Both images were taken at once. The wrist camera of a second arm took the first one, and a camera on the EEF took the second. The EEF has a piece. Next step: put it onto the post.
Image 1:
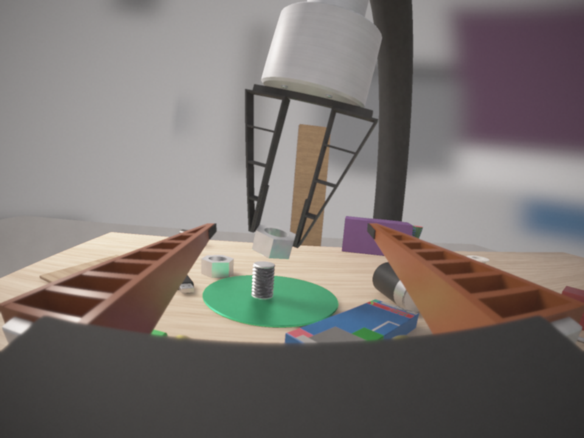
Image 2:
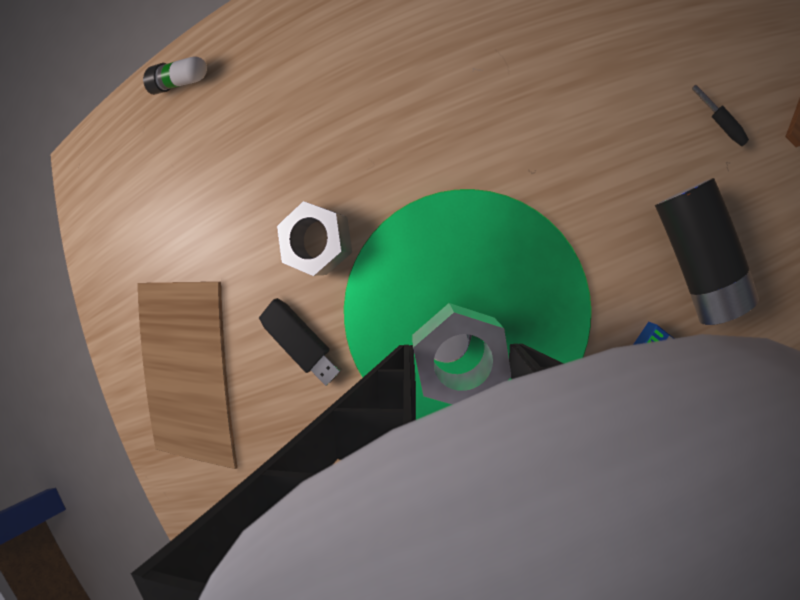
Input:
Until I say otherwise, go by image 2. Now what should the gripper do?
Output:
Tilt the piece's back end 12 degrees to the left and 6 degrees toward the top of the picture, pivoting on its leading end. Move the piece 6.2 mm to the left and 1.0 mm toward the top of the picture. Then push it straight on.
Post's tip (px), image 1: [264, 263]
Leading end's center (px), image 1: [271, 250]
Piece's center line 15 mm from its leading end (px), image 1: [275, 234]
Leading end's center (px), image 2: [457, 348]
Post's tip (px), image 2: [445, 340]
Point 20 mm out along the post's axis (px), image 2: [439, 349]
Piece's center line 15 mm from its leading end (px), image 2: [462, 361]
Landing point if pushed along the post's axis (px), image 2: [460, 343]
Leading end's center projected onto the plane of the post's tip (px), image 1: [270, 265]
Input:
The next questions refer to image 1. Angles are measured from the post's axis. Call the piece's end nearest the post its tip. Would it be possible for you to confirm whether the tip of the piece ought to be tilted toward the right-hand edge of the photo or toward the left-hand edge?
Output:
It ought to be tilted toward the right-hand edge.
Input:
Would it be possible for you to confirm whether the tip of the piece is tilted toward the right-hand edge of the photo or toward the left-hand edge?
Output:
It is tilted toward the left-hand edge.
